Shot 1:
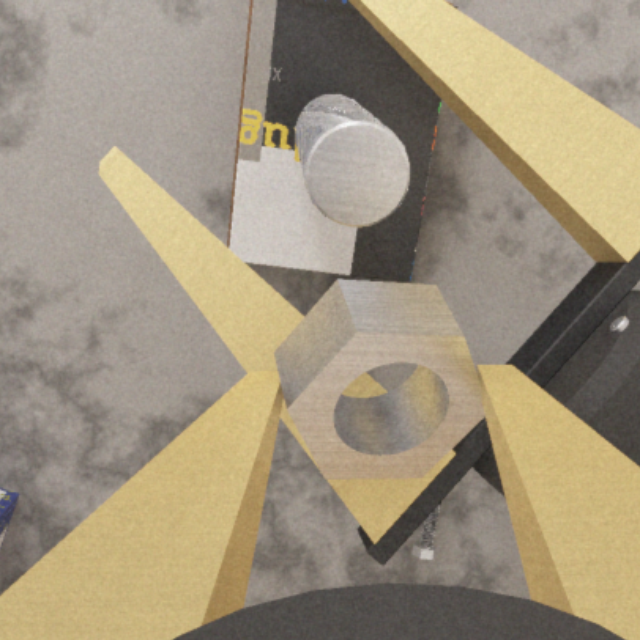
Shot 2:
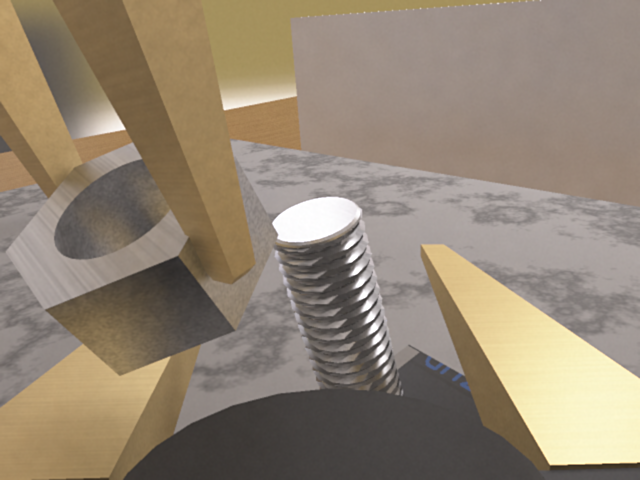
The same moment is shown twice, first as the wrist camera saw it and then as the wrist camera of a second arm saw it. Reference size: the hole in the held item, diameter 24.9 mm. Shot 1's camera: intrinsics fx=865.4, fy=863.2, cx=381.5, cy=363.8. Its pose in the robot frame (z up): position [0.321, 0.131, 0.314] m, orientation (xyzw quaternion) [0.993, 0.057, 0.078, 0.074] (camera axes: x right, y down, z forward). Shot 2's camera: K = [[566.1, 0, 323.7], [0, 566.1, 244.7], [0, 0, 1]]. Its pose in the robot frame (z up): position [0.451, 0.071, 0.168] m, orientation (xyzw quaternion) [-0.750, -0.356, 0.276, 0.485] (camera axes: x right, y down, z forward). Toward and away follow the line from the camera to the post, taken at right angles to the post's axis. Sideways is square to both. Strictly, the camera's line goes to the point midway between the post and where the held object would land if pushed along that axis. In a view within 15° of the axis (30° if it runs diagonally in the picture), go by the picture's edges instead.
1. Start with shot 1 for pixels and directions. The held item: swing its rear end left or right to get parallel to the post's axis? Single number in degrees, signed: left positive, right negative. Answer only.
1
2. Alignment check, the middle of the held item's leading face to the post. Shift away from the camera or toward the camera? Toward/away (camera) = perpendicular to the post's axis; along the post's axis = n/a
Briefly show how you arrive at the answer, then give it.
Shot 1: leading end at (370, 354), post at (358, 175)
Shot 2: leading end at (176, 277), post at (313, 218)
Let g be the gap along the axis, d the offset away from shot 1's camera, and s the offset to the right in shot 1
s ≈ -11.9 mm
In shot 1 it looks 35.3 mm out along the axis: 0.18 g + 0.97 d + 0.17 s = 35.3
In shot 2 it looks -4.0 mm out along the axis: 0.9 g - 0.37 d - 0.22 s = -4.0
Solving: g = 7.9 mm, d = 37.0 mm
Answer: Toward
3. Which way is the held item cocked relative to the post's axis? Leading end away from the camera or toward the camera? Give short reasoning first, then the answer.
If it were straight, the held item would be seen about 21° from end-on
It's seen about 38° from end-on
Its rear end leans 38 - 21 = 17° away from the camera, so its leading end points toward the camera
Answer: Toward
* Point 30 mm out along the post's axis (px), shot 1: (373, 200)
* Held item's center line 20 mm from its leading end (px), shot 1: (391, 409)
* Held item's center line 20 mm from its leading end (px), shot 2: (119, 206)
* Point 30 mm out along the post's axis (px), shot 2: (280, 99)
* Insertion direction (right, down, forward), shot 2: [0.23, 0.85, 0.48]
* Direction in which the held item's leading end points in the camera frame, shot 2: [0.32, 0.66, 0.68]
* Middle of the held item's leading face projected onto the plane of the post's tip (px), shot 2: (190, 309)
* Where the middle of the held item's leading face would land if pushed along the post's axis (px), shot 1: (367, 342)
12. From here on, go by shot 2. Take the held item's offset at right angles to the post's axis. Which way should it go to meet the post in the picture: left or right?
Right
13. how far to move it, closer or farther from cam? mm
farther, 21.6 mm
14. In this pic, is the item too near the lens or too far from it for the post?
Too near
